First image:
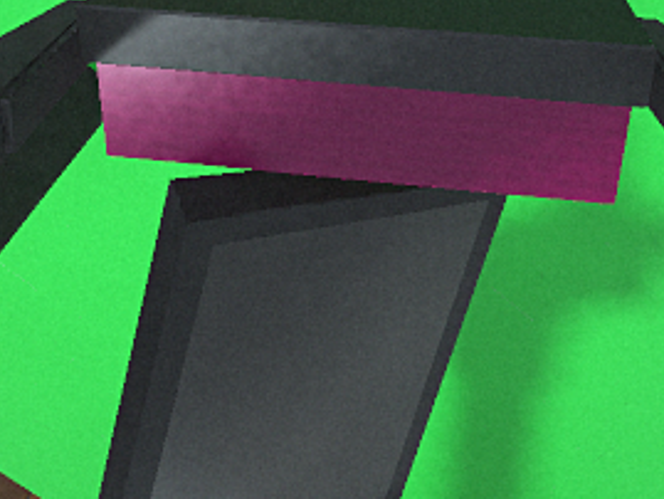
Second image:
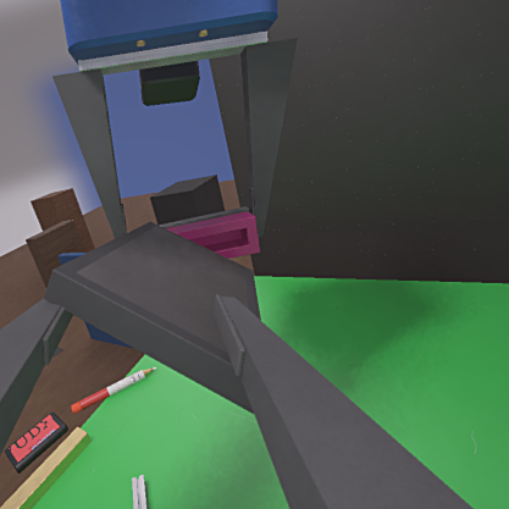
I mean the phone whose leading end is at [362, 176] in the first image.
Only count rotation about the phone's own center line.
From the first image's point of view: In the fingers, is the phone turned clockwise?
No
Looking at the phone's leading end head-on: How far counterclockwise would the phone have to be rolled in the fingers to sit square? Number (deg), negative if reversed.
-21
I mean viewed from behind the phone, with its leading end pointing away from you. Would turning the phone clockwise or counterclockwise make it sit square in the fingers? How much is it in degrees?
21° counterclockwise
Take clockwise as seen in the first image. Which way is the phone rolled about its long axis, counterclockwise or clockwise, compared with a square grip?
Counterclockwise
